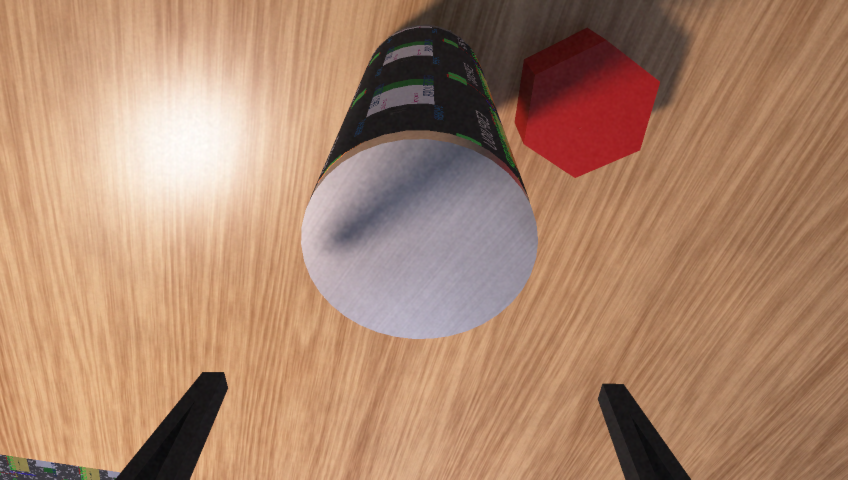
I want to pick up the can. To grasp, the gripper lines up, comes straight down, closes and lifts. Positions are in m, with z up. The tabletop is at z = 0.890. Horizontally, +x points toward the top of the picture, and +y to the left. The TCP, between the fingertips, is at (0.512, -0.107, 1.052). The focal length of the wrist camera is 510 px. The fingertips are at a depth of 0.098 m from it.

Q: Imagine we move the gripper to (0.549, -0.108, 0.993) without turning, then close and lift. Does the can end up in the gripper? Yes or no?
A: No

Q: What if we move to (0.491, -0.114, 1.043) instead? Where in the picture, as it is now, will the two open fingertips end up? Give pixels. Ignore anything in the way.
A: (291, 415) and (605, 424)

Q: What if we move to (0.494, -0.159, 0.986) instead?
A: (472, 266) and (696, 273)

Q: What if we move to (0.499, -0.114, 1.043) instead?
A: (286, 394) and (612, 404)

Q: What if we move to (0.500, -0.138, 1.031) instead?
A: (398, 351) and (697, 360)
